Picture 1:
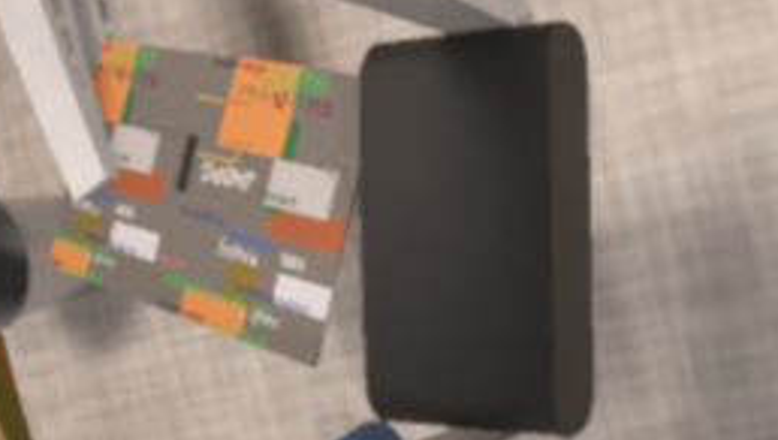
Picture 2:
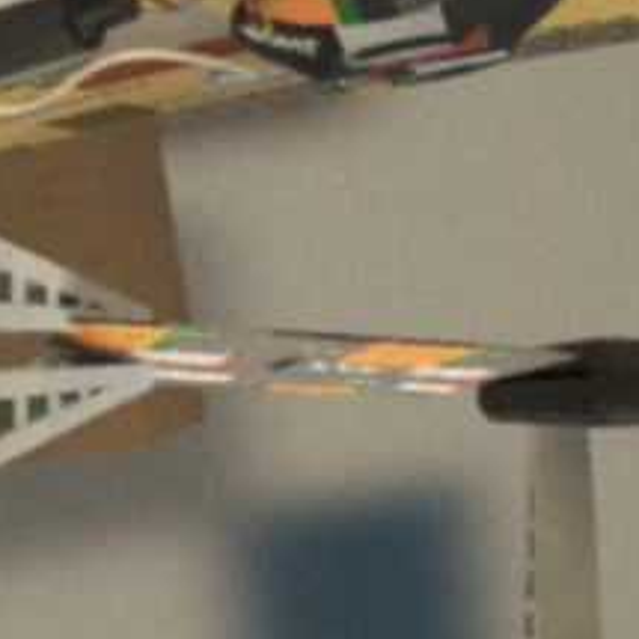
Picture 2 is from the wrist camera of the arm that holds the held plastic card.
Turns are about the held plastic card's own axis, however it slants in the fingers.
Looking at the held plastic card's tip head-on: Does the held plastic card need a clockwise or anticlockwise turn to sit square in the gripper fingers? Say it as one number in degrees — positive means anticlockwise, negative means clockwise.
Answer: 9.5
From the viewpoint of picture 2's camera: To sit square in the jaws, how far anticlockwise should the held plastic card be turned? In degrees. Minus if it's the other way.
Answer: -9.5
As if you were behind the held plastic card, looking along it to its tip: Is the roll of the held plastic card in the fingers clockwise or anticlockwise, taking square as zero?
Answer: Anticlockwise
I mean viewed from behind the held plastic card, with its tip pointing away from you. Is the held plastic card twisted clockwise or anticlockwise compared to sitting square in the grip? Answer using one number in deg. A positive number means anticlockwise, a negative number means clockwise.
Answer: 9.5
